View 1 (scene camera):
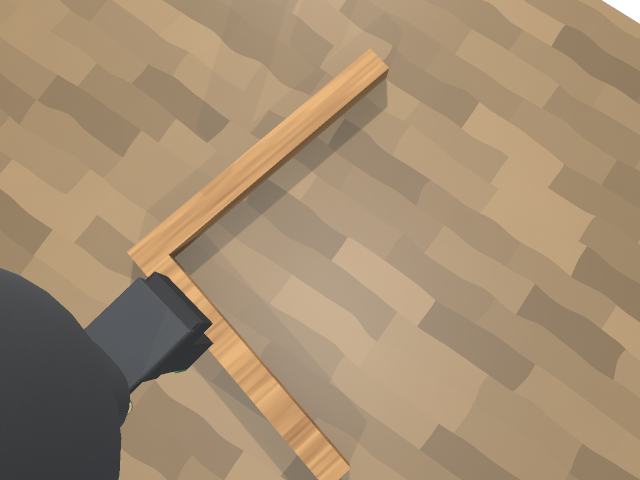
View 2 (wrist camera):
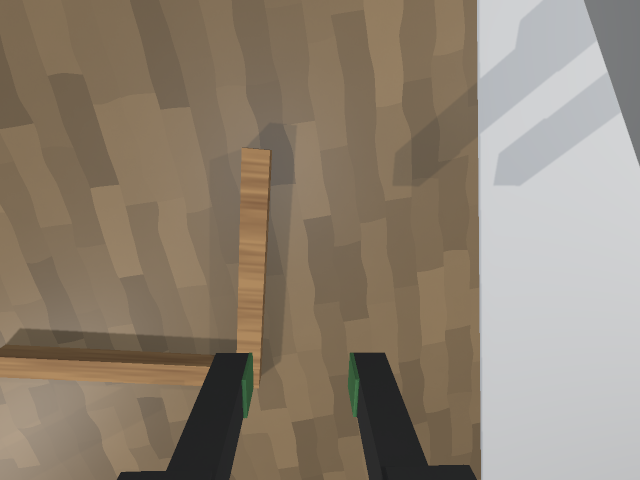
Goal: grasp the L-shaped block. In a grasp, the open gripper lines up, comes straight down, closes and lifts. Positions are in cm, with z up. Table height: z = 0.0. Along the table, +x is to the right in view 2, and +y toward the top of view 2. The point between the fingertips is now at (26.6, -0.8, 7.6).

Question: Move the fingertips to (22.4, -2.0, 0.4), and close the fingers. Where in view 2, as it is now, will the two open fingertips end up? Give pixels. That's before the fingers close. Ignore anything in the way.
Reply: (206, 314) and (270, 314)

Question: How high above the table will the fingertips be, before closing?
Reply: 0.4 cm

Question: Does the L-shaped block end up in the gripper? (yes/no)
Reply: yes

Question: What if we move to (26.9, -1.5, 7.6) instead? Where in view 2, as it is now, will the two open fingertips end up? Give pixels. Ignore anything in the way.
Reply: (260, 384) and (354, 383)

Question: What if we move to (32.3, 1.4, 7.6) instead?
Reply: (385, 322) and (480, 323)

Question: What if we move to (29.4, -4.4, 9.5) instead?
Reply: (319, 469) and (417, 467)

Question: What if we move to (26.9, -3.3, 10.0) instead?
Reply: (255, 464) and (362, 462)

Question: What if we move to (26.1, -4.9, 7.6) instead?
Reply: (246, 445) and (335, 443)

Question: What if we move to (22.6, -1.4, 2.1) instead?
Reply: (199, 320) and (270, 320)

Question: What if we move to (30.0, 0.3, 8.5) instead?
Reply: (331, 359) and (432, 358)

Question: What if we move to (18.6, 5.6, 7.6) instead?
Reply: (28, 231) and (143, 233)
